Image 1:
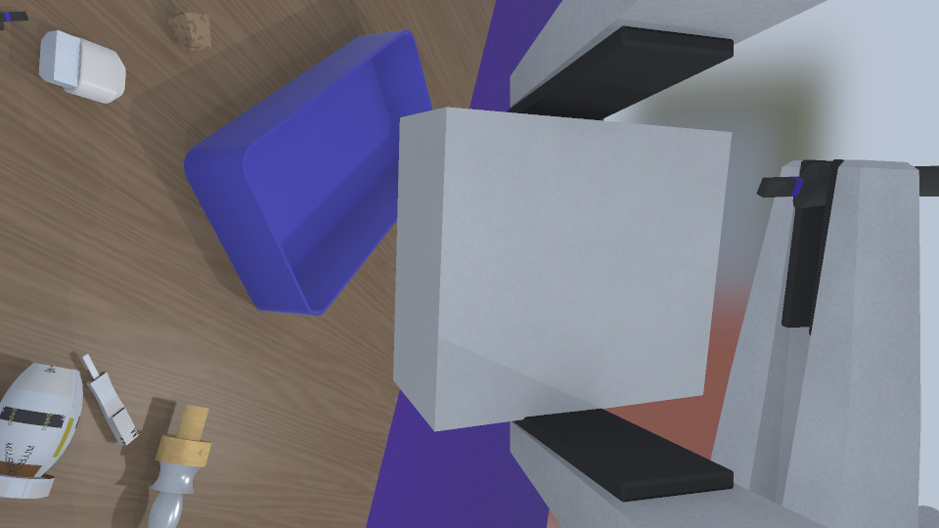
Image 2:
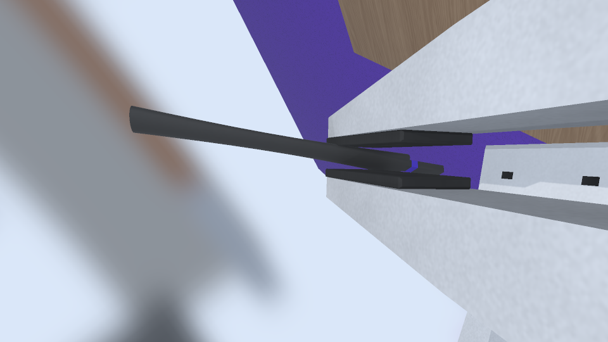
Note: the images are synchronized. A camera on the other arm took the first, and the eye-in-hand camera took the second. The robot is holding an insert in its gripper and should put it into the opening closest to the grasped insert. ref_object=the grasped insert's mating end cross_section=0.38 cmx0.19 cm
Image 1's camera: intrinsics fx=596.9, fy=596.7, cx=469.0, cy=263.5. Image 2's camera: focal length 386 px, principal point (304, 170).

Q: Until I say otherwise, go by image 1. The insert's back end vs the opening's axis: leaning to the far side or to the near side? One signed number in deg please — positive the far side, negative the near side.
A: -1
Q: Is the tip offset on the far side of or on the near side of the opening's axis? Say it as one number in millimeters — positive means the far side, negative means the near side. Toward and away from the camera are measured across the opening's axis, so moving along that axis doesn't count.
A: -2.4
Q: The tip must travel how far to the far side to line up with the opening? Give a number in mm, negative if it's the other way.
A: 2.4
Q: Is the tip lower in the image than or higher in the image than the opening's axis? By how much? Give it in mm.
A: 2.4 mm higher
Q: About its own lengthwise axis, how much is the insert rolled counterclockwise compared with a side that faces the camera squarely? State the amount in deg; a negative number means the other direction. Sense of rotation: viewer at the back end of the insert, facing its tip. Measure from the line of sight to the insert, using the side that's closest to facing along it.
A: 26
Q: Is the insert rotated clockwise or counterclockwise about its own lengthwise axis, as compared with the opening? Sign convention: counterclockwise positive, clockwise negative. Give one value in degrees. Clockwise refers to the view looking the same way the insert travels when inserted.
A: 22
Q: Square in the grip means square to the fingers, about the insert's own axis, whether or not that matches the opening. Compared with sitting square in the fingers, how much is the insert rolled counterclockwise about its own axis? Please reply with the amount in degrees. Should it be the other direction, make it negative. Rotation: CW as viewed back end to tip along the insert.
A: 22
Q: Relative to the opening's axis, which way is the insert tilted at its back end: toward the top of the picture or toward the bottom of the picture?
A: up
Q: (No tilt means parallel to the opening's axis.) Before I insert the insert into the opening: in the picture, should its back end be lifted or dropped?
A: Dropped
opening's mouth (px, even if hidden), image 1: (675, 196)
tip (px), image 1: (762, 187)
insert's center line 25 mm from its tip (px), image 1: (844, 184)
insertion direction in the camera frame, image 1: [-0.92, 0.02, -0.39]
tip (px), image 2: (440, 171)
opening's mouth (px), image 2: (507, 175)
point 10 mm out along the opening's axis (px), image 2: (479, 169)
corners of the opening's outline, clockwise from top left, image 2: (502, 171), (513, 172), (512, 179), (501, 178)
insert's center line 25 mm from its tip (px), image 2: (358, 157)
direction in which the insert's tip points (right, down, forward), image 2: [0.96, 0.15, 0.23]
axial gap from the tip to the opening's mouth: 21.1 mm
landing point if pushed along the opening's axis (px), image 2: (499, 182)
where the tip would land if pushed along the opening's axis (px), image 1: (685, 184)
